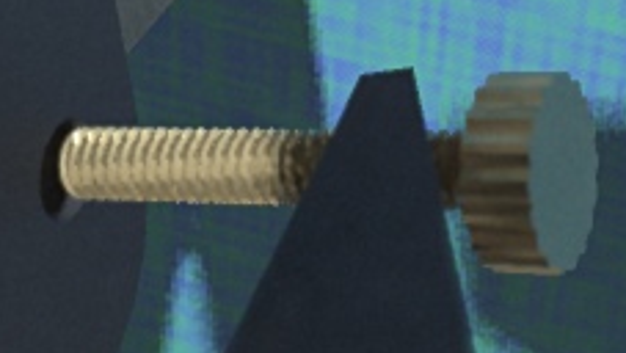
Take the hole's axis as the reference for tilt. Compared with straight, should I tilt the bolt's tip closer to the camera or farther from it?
Closer to the camera.

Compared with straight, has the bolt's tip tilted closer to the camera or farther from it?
Farther from the camera.

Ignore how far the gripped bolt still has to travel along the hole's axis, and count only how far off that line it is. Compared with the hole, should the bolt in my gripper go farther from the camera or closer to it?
It should go closer to the camera.

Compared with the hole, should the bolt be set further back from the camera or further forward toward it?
Further forward

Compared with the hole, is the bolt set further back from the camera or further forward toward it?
Further back

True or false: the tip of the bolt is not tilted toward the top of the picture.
True

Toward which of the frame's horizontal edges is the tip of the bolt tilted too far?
Toward the bottom edge

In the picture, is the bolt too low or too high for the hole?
It's too high in the picture.

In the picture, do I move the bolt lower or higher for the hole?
Move it lower in the picture.
